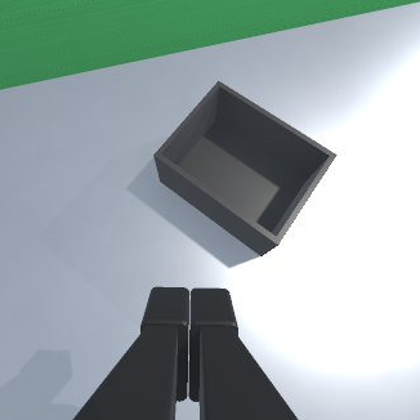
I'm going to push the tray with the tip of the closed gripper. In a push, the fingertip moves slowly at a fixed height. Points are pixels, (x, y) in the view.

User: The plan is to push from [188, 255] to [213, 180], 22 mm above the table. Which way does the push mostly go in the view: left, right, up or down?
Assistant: up

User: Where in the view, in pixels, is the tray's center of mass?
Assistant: [239, 172]

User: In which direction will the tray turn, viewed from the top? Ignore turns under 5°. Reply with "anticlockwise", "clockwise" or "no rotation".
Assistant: clockwise
